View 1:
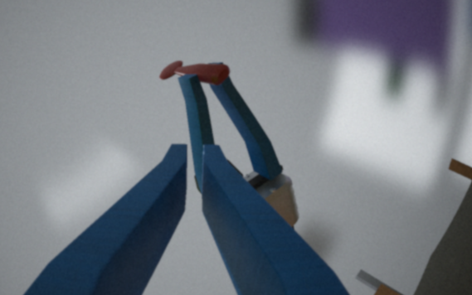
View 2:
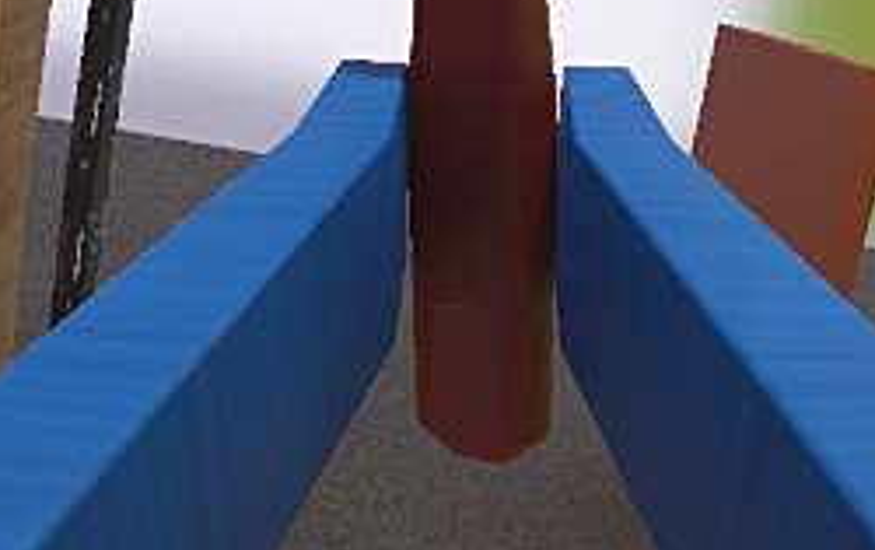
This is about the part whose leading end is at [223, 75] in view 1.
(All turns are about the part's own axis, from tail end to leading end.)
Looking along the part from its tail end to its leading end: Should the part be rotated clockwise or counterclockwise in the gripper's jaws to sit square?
Counterclockwise
